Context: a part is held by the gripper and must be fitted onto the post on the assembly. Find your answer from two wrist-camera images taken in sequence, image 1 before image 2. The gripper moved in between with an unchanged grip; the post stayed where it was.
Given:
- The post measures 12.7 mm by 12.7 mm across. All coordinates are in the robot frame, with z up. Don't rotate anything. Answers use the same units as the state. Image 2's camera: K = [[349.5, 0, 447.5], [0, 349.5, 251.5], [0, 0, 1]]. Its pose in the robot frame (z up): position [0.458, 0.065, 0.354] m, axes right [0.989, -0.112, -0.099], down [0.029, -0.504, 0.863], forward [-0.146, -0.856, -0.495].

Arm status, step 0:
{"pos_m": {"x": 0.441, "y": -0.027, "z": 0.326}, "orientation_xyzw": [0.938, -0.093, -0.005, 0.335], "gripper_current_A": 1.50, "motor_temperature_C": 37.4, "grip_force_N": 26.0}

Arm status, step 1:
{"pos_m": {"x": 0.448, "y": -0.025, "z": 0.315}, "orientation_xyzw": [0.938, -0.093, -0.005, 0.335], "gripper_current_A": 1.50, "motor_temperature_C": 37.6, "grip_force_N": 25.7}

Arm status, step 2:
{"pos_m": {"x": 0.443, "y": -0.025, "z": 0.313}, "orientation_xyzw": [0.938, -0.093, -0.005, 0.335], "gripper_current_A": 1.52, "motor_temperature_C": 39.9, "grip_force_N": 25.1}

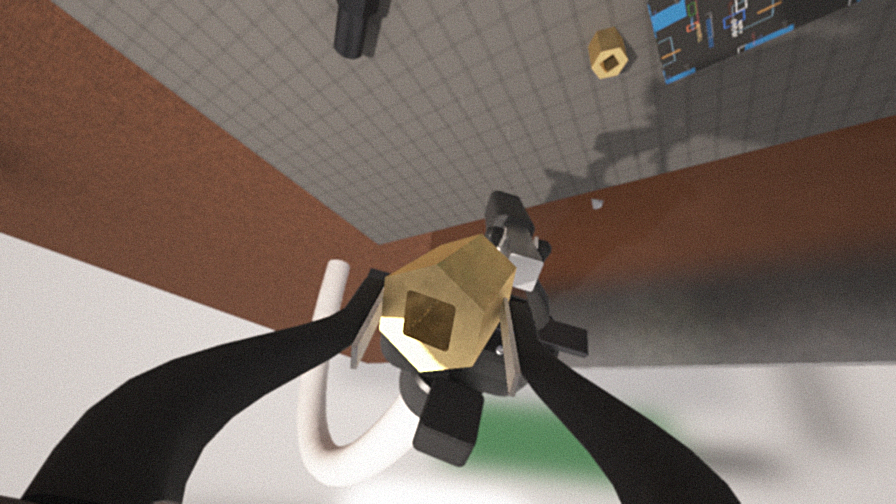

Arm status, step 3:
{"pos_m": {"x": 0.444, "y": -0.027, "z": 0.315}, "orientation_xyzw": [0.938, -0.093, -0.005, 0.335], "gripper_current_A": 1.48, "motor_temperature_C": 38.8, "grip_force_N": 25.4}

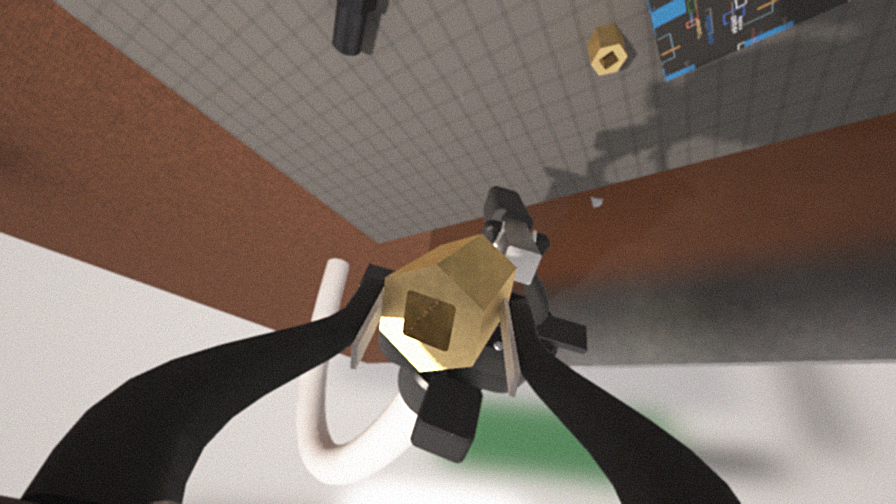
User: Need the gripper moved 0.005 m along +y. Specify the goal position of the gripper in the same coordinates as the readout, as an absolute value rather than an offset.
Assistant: {"x": 0.444, "y": -0.022, "z": 0.315}

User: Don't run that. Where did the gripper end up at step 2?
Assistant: {"x": 0.443, "y": -0.025, "z": 0.313}
